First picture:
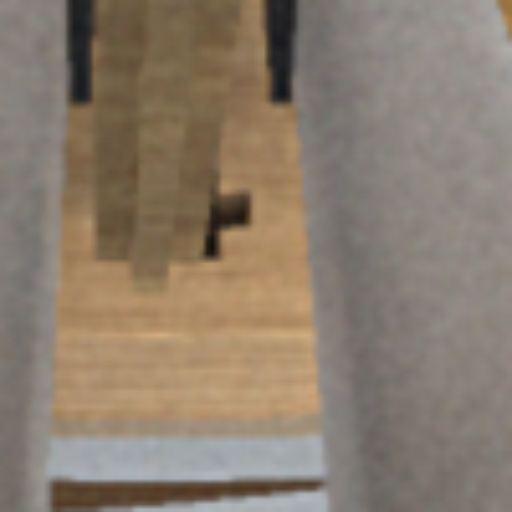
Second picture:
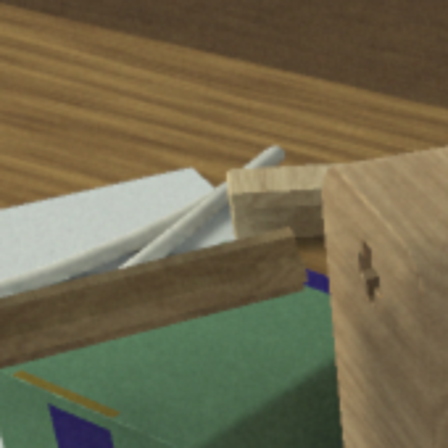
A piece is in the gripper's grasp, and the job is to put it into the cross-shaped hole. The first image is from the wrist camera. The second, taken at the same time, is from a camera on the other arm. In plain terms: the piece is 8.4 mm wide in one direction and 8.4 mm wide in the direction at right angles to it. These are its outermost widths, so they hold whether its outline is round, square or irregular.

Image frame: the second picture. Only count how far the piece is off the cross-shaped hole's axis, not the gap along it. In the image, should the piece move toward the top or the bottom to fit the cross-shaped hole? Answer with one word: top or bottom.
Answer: bottom
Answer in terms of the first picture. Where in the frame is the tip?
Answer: (148, 246)
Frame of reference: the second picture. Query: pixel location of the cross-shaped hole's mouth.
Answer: (368, 273)
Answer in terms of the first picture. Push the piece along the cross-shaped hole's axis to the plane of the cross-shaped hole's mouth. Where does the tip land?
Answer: (148, 281)
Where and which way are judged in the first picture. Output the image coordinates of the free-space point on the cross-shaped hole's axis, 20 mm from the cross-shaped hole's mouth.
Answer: (205, 136)
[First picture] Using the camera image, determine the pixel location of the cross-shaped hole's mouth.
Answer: (199, 209)
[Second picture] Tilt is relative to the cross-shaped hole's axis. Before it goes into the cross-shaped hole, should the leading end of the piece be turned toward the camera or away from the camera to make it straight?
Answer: away
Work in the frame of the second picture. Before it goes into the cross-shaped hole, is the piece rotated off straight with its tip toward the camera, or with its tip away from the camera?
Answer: It's rotated with its tip toward the camera.
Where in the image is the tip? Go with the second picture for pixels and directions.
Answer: (297, 258)
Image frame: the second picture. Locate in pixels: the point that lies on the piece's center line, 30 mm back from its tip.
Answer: (82, 313)
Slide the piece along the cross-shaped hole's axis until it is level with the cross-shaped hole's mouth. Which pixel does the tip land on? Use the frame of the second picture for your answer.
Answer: (376, 243)
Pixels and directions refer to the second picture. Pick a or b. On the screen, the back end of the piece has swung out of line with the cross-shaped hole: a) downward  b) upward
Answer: a
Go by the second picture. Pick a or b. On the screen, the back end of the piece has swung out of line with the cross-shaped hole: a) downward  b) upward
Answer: a
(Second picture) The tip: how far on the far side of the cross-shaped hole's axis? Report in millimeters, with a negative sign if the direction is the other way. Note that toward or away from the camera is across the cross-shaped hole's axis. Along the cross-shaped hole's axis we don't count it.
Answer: -7.0
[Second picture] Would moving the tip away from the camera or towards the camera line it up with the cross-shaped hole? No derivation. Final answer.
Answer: away
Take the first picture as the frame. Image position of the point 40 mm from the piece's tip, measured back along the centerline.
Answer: (165, 27)
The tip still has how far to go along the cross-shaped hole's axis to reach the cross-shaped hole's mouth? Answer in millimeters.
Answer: 11.8 mm
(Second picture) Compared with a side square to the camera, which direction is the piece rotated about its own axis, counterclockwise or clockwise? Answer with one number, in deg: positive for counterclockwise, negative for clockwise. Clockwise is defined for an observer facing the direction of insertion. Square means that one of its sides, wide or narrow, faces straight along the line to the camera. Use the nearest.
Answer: -27.8
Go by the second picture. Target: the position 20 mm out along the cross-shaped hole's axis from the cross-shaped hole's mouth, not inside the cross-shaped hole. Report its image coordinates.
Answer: (235, 300)
